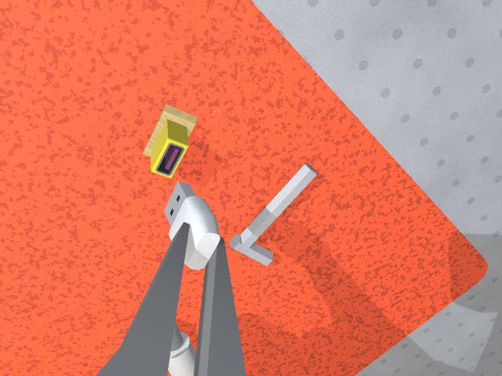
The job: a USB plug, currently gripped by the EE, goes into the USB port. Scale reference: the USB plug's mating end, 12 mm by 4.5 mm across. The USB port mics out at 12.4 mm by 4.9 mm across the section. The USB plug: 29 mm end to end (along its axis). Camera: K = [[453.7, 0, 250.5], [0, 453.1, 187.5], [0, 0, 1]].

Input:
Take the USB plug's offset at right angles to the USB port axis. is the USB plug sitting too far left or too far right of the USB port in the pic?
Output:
too far right
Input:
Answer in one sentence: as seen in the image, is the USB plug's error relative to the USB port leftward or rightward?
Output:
Its error is rightward.
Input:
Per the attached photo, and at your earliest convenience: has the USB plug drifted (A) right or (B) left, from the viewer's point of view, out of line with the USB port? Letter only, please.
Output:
A
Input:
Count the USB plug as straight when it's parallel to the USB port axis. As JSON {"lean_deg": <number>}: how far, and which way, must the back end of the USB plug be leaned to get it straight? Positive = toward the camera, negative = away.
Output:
{"lean_deg": -4}
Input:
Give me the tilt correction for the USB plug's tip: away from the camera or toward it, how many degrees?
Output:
Toward the camera, 4°
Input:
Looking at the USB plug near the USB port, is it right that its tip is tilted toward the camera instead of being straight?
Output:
No
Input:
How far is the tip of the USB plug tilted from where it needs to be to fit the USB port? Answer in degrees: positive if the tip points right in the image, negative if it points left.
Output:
-13°
